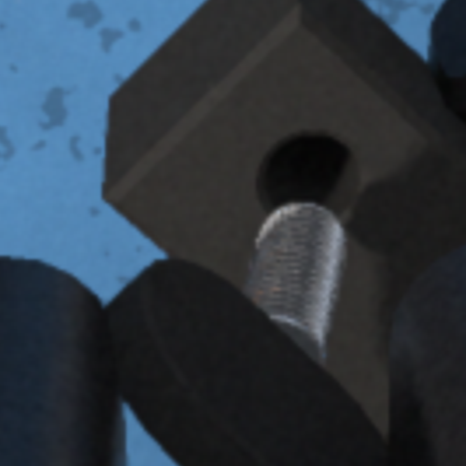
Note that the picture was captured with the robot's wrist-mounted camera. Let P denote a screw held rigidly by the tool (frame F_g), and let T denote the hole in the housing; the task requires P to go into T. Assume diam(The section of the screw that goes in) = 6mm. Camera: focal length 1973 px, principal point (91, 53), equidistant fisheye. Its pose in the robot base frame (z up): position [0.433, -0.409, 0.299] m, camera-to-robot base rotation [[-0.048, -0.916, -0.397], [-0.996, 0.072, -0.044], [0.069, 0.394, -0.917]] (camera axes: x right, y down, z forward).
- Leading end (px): (303, 242)
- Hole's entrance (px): (313, 182)
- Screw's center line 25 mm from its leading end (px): (259, 420)
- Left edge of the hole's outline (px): (265, 191)
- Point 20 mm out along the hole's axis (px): (337, 307)
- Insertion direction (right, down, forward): [0.03, -0.31, 0.95]
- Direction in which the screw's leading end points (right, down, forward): [0.20, -0.31, 0.93]
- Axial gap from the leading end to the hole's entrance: 6.7 mm
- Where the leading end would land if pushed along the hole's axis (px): (297, 203)
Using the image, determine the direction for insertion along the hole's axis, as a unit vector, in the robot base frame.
[-0.09, -0.10, -0.99]
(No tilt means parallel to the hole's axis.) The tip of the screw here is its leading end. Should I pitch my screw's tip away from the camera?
No.
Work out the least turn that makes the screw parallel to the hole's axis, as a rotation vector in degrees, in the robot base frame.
[9, -1, -1]
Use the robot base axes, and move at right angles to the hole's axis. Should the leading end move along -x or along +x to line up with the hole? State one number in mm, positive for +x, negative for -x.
1.5
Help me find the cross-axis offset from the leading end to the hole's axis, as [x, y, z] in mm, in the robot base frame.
[1.5, -1.1, 0.0]
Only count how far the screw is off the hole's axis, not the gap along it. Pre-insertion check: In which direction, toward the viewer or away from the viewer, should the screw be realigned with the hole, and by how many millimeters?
Toward the viewer, 1.3 mm
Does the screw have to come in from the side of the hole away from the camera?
Yes
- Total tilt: 9.4°
